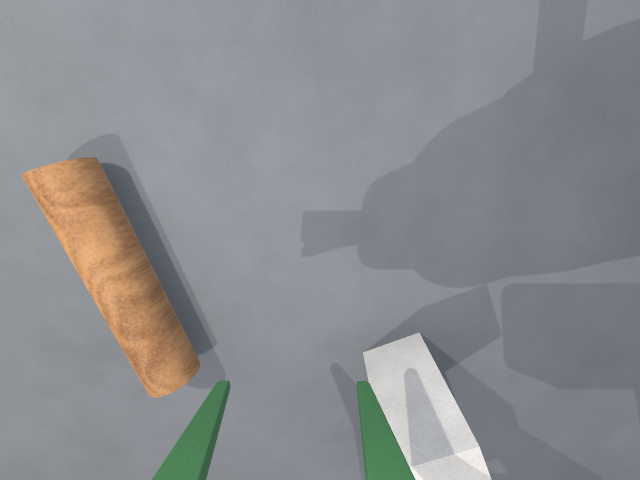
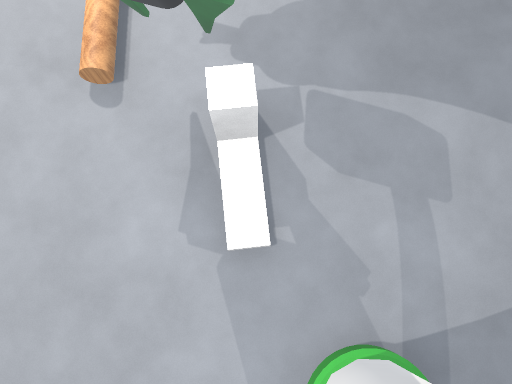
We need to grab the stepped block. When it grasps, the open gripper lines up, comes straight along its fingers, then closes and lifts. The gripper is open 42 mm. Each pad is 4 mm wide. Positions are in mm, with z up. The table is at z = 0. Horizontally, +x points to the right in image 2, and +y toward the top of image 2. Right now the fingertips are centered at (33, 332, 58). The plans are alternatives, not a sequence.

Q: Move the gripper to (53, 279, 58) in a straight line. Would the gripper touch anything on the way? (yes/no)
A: yes

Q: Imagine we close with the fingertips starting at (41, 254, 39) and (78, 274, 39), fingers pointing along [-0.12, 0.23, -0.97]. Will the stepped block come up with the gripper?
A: No.

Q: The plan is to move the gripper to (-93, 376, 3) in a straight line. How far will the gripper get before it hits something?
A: About 97 mm

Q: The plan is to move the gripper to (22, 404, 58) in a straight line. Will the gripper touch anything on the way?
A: No

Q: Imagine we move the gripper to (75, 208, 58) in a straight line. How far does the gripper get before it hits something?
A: About 28 mm
